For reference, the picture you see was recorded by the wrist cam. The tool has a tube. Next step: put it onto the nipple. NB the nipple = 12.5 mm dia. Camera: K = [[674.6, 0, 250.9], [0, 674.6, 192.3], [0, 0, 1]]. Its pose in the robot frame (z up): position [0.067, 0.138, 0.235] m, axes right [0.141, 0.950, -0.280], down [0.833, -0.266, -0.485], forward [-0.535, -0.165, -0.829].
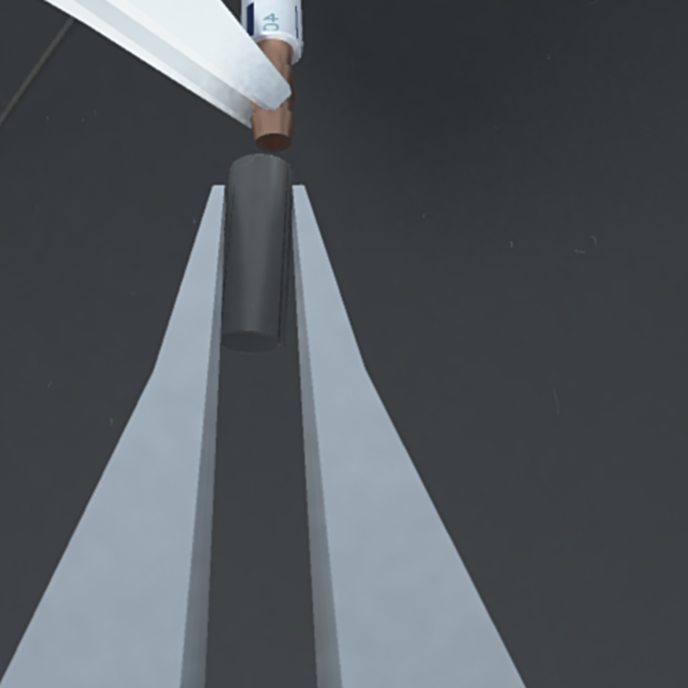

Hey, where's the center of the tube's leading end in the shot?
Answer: [262, 171]

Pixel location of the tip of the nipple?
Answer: [273, 142]

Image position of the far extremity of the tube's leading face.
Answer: [262, 187]

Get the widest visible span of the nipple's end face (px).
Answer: 36

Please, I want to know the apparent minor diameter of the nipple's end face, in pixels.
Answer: 19

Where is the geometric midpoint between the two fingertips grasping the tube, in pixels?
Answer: [258, 196]

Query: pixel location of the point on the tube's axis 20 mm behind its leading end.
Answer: [256, 244]

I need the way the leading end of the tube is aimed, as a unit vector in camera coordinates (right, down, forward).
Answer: [0.07, -0.86, 0.51]

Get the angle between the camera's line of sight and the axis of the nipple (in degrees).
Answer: 59

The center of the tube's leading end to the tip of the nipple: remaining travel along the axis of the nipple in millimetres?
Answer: 13.9 mm

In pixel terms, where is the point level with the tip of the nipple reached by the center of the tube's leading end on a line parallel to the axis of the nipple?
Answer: [261, 122]

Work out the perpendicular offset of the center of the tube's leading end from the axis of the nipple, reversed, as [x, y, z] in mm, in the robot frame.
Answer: [-0.5, 0.5, -10.2]

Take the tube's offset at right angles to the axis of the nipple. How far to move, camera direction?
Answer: 9.8 mm away from the camera.

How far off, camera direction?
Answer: 9.8 mm too close to the camera.

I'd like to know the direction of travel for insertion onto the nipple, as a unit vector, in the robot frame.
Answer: [-0.99, 0.16, 0.06]

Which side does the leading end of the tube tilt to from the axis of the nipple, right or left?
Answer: right

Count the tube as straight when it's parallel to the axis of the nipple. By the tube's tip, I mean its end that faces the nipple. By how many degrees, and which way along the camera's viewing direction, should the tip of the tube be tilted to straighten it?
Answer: 4° toward the camera

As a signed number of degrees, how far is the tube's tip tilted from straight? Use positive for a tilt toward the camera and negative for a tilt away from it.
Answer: -4°

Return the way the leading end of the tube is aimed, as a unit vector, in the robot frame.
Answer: [-0.98, 0.21, -0.02]
